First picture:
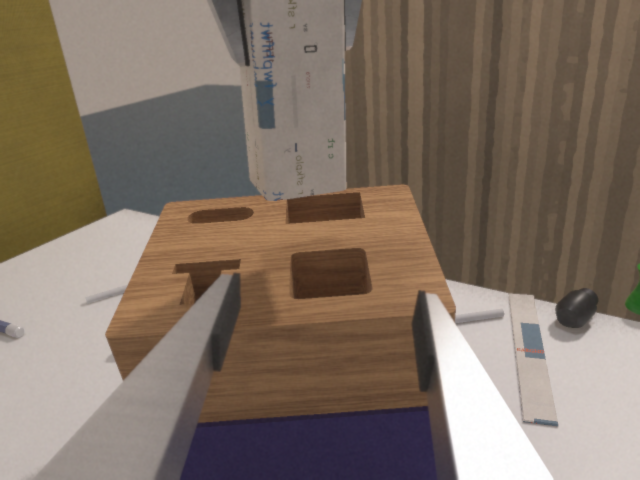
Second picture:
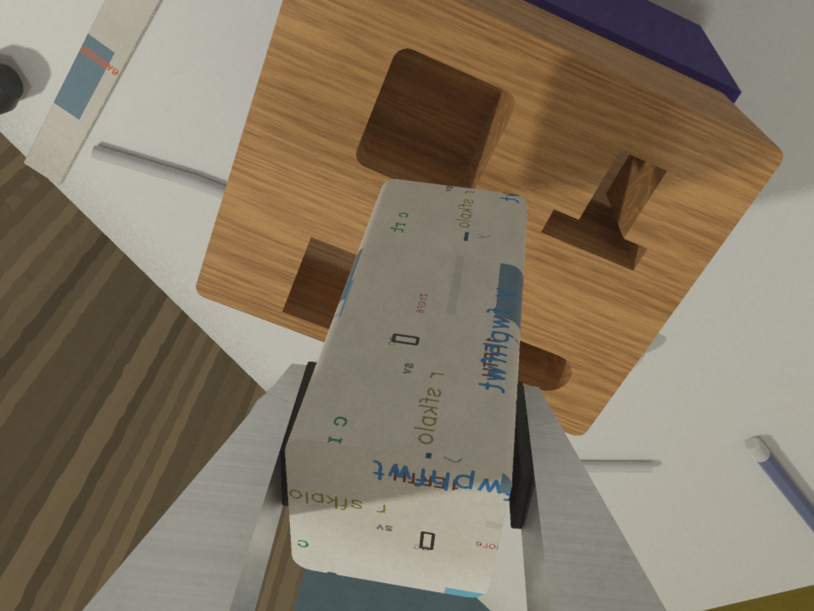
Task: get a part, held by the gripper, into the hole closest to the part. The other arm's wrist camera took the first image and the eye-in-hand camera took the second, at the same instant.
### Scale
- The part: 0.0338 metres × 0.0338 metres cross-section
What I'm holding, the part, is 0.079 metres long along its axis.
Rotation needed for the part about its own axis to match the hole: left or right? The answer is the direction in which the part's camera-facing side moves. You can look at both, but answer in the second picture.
right

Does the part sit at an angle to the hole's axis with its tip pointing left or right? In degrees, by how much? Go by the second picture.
right, 5 deg

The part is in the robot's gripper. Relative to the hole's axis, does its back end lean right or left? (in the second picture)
left

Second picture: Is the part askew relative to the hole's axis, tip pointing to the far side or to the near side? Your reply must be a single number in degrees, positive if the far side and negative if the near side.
-7

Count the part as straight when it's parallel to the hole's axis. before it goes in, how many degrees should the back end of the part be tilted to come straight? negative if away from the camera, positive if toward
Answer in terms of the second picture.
+7°

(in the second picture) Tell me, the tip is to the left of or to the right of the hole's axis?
right

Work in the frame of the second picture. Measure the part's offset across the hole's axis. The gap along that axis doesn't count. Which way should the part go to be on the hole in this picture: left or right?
left

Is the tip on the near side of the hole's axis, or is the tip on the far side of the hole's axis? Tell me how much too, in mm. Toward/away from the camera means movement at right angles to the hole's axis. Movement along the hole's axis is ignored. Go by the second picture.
far side, 16 mm
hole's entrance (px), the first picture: (329, 271)
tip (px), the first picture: (296, 183)
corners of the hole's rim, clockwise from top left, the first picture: (290, 252), (364, 247), (373, 293), (289, 299)
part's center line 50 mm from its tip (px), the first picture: (289, 58)
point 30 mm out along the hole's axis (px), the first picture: (324, 212)
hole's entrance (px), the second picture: (433, 130)
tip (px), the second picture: (448, 248)
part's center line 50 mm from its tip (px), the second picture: (419, 394)
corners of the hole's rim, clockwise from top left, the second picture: (398, 43), (520, 97), (465, 208), (351, 161)
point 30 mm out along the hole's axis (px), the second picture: (429, 171)
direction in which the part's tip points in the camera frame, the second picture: [0.15, -0.61, 0.78]
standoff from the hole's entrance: 37 mm
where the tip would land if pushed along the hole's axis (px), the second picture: (450, 188)
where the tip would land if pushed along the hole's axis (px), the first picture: (304, 256)
